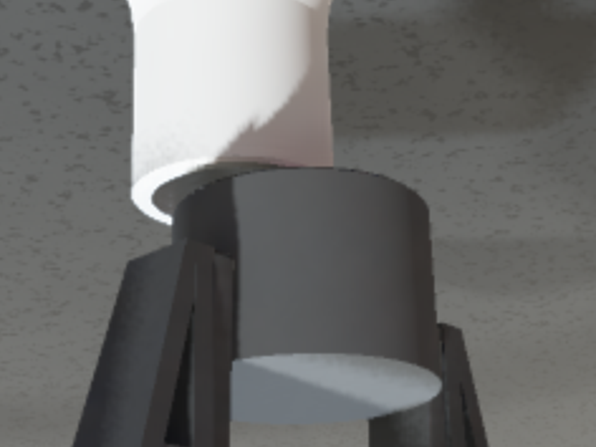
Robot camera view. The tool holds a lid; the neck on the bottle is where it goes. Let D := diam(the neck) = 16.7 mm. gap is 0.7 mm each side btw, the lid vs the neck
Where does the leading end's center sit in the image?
[300, 216]
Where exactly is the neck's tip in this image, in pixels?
[233, 198]
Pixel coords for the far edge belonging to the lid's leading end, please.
[299, 259]
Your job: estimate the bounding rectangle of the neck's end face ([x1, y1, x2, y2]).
[132, 159, 334, 232]
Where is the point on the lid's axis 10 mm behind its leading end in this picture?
[303, 337]
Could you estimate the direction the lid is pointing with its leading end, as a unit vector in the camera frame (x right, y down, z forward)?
[-0.03, -0.89, 0.46]
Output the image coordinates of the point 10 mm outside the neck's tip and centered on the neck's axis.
[235, 316]
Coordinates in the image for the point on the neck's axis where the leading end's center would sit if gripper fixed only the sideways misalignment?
[234, 226]
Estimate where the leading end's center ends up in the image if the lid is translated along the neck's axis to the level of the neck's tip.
[299, 187]
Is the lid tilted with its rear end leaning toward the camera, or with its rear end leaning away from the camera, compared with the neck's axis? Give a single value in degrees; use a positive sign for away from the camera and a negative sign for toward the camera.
-1
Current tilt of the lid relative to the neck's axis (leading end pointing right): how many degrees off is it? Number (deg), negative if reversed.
1
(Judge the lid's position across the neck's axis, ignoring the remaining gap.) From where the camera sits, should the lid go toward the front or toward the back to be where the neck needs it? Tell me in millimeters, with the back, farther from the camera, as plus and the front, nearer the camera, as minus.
+2.1 mm
